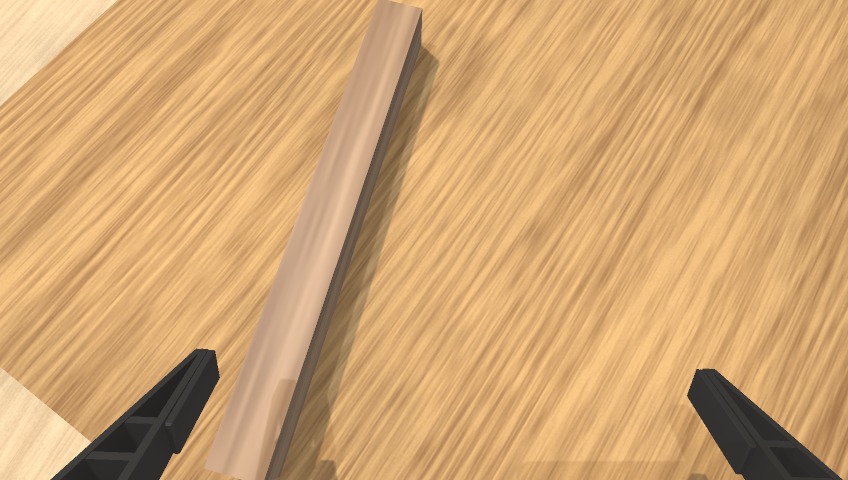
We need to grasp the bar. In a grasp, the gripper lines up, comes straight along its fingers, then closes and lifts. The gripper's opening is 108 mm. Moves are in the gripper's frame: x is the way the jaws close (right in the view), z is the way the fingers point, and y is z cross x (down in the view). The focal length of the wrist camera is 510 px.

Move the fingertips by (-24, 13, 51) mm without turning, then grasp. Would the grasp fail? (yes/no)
no
